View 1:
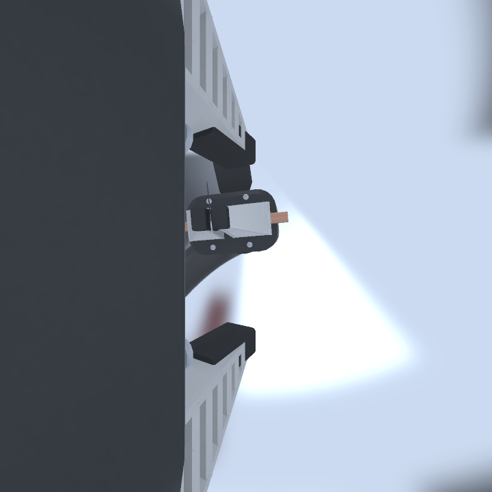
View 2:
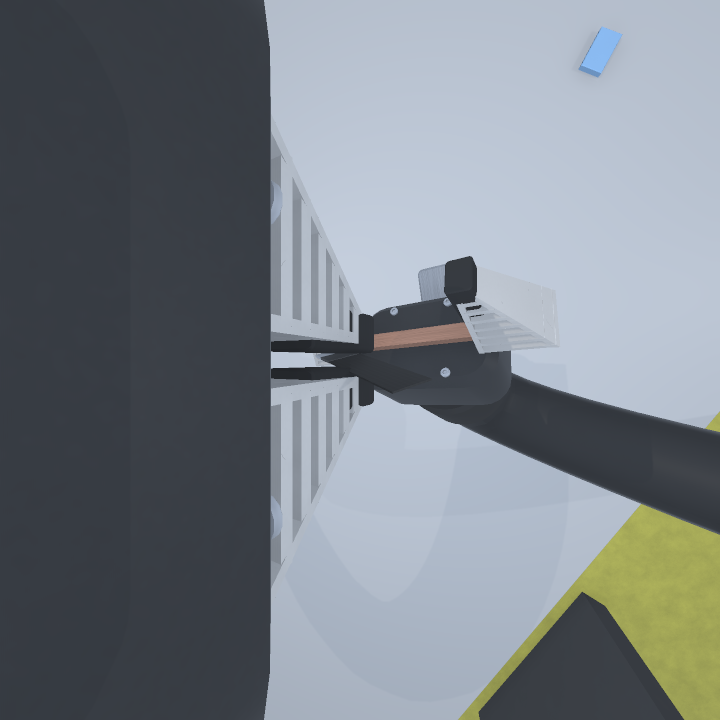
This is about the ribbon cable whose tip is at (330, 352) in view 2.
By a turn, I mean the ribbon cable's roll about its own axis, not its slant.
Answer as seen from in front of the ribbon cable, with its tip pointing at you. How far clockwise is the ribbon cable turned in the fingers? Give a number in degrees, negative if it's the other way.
14
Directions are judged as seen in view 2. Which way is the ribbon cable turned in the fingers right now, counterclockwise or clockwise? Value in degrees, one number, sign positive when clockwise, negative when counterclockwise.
-14
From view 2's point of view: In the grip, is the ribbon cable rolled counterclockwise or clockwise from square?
counterclockwise
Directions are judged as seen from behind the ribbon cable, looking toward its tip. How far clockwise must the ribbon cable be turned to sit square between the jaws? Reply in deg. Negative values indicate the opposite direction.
14
